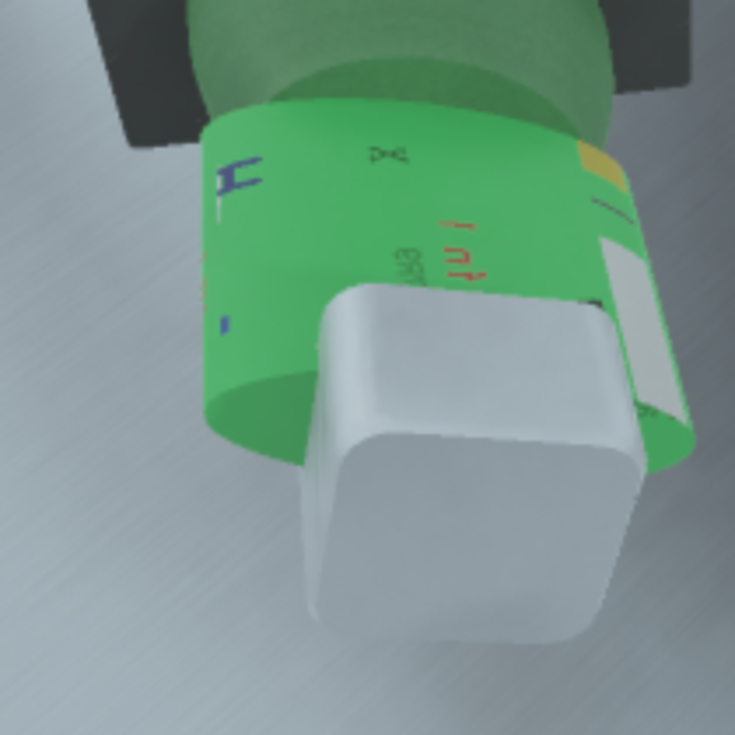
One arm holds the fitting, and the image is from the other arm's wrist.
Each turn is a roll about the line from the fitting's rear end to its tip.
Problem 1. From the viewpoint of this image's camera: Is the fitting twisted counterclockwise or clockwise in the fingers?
Clockwise
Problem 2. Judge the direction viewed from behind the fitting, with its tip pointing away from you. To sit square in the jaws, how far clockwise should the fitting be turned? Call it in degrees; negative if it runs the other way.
16
